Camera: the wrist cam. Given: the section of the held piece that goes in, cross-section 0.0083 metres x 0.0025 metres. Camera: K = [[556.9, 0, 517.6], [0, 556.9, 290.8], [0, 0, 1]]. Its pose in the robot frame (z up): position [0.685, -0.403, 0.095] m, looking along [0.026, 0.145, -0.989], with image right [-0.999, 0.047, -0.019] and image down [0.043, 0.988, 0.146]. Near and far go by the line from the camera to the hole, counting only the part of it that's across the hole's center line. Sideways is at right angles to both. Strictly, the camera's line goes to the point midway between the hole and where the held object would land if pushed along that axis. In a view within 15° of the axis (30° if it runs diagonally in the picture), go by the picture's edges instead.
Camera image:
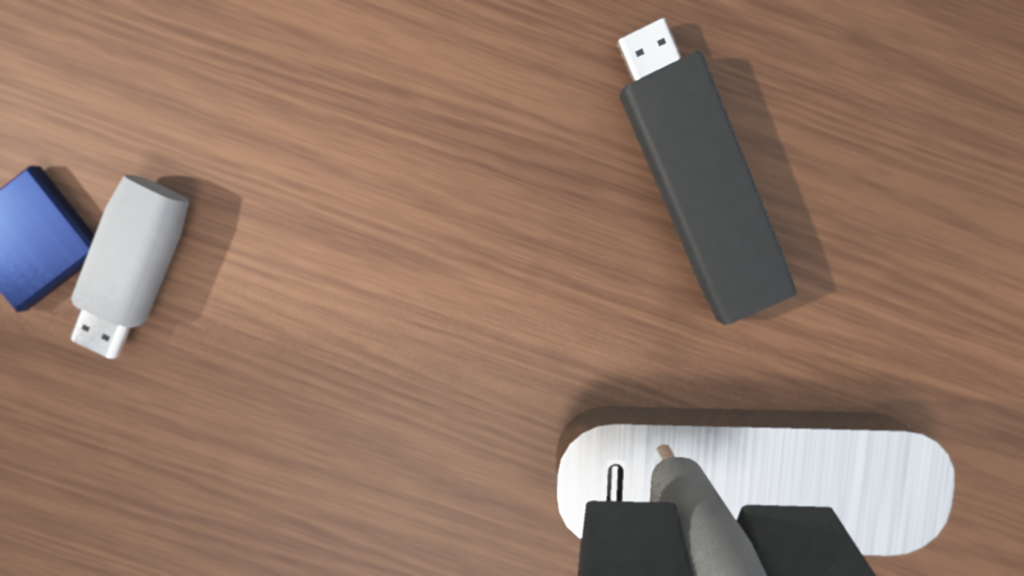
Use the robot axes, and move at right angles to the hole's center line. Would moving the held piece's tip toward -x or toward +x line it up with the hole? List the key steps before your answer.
Move to the right ≈ -7.7 mm, along [-0.94, -0.33, 0.00]
Move further from the camera ≈ 5.9 mm, along [-0.33, 0.94, 0.00]
x: -7.7 × -0.94 + 5.9 × -0.33 = 5.3 mm
Final answer: +x

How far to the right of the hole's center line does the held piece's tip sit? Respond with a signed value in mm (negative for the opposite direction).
+7.7

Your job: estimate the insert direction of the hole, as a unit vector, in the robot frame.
[0.00, 0.00, -1.00]

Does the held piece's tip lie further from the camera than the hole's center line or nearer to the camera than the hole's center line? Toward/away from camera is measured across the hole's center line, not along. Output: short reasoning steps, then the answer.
Tip at x=662, y=471, hole at x=614, y=487
Gap along the axis ≈ 10.8 mm
Pushed straight in, it lands at x=646, y=440
Its miss has a component of 33.7 px nearer to the camera
Scale that way ≈ 5.75 px/mm
Offset = 33.7 / 5.75 = 5.9 mm
Final answer: nearer

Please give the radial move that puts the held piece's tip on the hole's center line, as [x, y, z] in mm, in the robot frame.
[5.3, 8.1, 0.0]

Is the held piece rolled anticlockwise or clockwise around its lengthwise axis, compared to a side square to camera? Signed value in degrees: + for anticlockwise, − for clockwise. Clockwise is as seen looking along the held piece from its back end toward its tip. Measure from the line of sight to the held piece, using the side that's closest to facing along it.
-28

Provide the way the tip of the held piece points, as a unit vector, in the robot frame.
[0.00, 0.00, -1.00]
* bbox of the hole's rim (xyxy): [605, 463, 624, 511]
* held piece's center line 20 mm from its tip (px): x=705, y=556
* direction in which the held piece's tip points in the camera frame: [0.02, -0.15, 0.99]
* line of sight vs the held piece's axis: 29 deg
